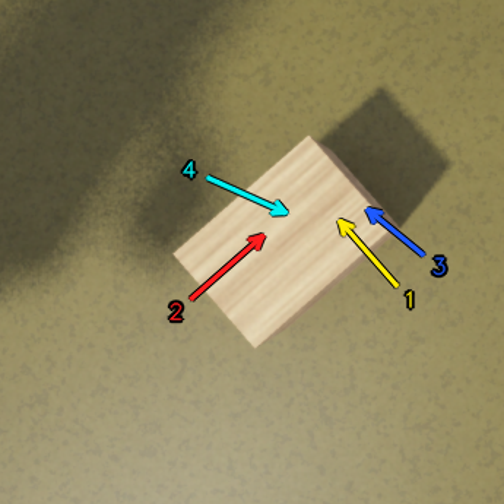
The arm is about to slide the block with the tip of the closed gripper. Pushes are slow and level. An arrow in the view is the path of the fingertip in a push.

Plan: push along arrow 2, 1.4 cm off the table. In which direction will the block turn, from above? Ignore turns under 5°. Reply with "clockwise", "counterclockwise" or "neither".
clockwise
